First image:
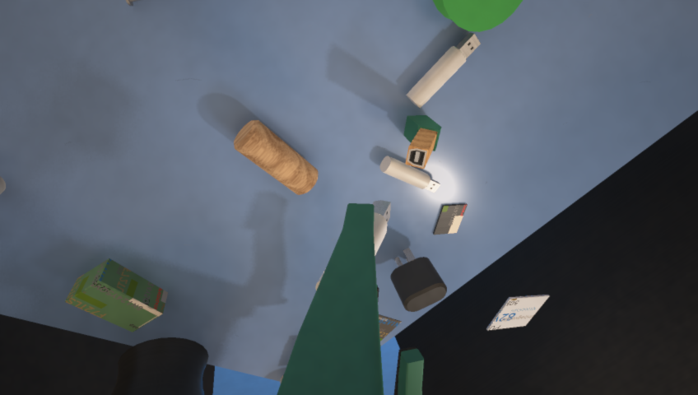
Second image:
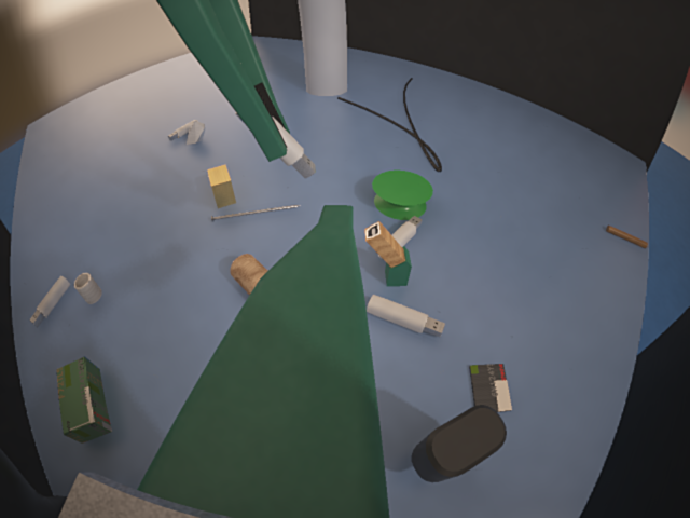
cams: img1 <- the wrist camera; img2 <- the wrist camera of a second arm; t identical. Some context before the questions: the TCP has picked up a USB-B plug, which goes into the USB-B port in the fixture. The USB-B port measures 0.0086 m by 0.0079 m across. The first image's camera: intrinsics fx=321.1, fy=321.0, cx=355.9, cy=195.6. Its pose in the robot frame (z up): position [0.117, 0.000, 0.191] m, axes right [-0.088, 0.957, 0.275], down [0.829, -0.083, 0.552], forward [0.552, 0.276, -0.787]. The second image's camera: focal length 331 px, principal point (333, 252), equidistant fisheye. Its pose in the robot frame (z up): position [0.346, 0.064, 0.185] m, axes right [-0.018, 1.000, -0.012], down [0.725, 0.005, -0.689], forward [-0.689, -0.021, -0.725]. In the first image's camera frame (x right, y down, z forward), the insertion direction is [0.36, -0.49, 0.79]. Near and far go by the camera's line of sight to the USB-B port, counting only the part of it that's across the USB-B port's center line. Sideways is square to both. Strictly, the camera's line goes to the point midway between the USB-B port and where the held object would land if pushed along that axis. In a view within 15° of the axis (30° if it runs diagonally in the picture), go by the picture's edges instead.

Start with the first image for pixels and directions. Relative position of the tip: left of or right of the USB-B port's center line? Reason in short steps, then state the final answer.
Tip at (382, 208), USB-B port at (416, 157)
Gap along the axis ≈ 56.0 mm
Pushed straight in, it lands at (411, 156)
Its miss has a component of 4.9 px left
Scale that way ≈ 1.78 px/mm
Offset = 4.9 / 1.78 = 2.8 mm
Final answer: Left
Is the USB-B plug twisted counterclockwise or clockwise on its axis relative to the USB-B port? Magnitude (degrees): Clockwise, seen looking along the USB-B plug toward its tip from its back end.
Counterclockwise, 6 deg
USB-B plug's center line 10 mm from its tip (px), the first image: (375, 220)
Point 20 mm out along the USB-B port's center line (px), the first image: (408, 172)
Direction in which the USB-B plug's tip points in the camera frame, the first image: [0.36, -0.49, 0.80]
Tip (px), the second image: (310, 172)
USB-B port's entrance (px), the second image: (372, 231)
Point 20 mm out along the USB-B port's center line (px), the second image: (354, 211)
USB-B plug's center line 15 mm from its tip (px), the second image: (292, 153)
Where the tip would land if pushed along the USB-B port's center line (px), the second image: (368, 233)
